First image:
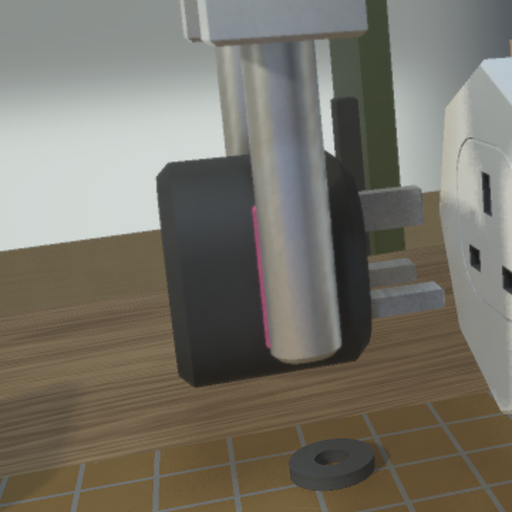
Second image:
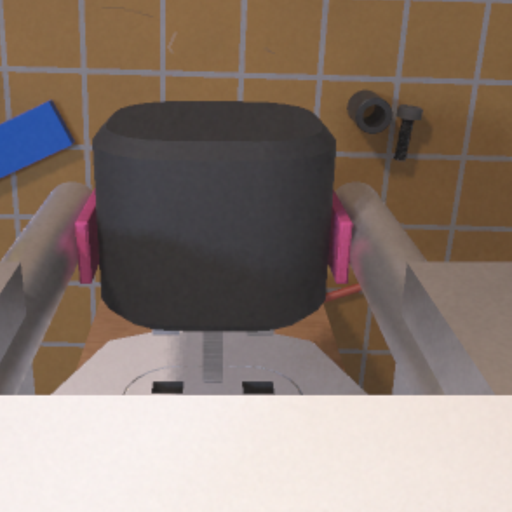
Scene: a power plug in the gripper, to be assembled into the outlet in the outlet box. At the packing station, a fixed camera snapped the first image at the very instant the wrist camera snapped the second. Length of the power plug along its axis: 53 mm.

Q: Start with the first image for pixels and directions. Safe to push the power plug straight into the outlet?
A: Yes. It's lined up and straight, so guide it straight in.
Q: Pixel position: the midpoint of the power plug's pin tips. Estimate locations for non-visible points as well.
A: (423, 238)
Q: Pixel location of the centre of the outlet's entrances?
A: (488, 227)
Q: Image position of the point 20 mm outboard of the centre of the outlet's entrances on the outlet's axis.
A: (400, 239)
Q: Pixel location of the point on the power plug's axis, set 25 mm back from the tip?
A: (307, 253)
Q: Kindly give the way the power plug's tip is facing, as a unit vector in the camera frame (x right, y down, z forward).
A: [0.95, -0.11, 0.29]
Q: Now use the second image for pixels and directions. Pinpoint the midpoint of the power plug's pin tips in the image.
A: (213, 354)
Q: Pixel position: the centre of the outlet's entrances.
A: (212, 411)
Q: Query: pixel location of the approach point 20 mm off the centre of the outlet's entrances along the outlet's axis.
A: (213, 335)
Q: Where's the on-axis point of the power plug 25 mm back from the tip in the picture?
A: (213, 251)
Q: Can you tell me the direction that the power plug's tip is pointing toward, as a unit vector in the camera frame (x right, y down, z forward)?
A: [-0.01, 0.94, 0.34]
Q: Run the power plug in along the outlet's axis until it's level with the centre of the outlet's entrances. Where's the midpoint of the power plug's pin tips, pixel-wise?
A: (212, 410)
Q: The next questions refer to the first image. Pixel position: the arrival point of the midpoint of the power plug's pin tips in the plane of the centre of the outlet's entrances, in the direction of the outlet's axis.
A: (488, 229)
